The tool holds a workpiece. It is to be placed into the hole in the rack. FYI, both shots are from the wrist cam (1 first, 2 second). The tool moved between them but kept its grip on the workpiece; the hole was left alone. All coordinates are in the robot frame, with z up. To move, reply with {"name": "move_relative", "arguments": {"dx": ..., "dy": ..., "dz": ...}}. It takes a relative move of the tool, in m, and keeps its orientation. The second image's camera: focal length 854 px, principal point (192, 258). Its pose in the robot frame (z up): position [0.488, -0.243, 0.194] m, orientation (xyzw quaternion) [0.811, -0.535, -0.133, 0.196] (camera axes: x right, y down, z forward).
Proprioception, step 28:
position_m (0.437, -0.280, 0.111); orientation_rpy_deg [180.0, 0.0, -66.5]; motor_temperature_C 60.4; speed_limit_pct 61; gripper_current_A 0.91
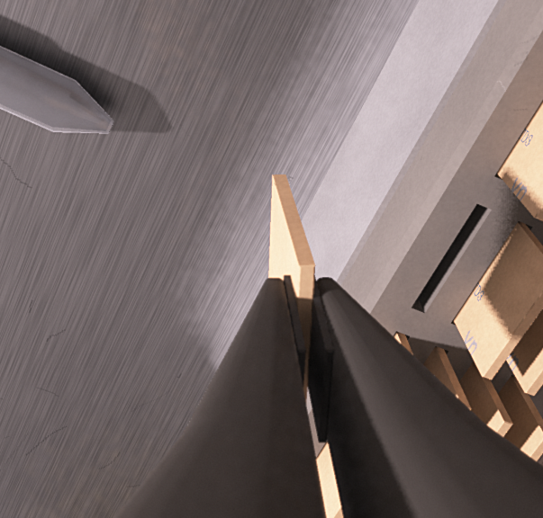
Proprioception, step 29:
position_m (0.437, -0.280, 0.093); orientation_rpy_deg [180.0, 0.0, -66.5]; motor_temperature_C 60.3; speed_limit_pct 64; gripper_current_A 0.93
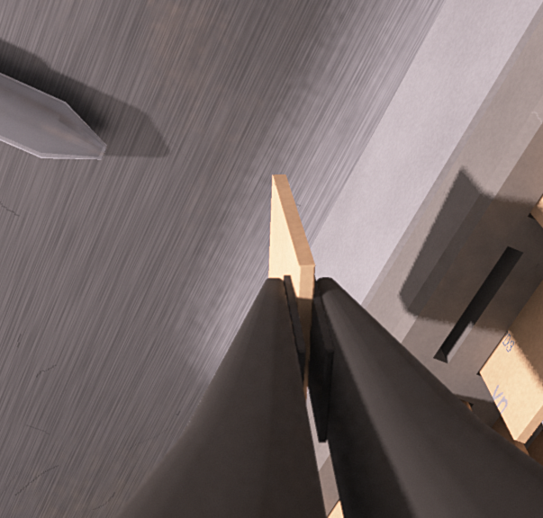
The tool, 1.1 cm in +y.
{"name": "move_relative", "arguments": {"dx": 0.000, "dy": 0.011, "dz": 0.000}}

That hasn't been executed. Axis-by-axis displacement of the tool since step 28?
(0.000, 0.000, -0.018)

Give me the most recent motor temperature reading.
60.3 C
